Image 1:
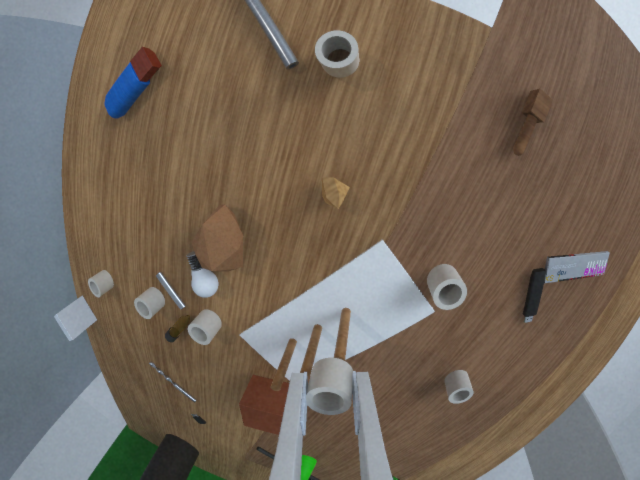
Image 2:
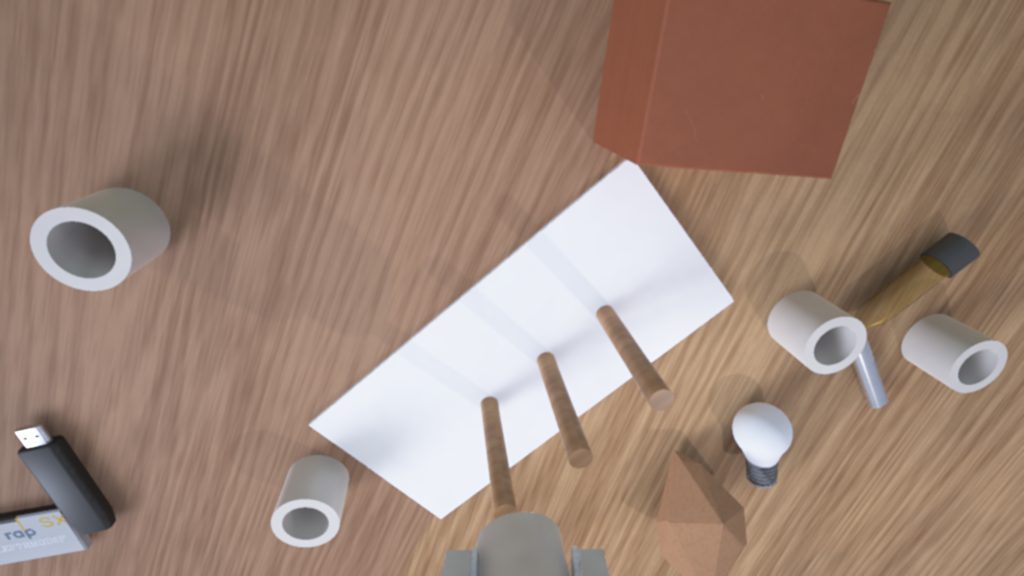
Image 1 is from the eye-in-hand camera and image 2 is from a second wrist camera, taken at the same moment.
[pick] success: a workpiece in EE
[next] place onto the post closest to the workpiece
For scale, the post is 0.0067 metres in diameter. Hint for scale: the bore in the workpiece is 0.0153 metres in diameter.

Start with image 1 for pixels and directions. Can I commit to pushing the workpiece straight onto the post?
Not yet. Swing the workpiece's rear end 3° away from the camera, pivoting on its leading end. Then slide it straight on.
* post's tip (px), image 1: (338, 360)
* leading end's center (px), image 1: (332, 372)
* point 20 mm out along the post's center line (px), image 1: (334, 387)
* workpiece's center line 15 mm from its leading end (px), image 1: (329, 392)
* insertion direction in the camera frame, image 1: [0.15, -0.35, 0.92]
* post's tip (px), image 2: (505, 513)
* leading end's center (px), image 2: (518, 540)
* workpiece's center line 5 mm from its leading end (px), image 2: (521, 558)
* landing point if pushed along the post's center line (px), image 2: (514, 512)
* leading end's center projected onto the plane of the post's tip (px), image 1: (334, 360)
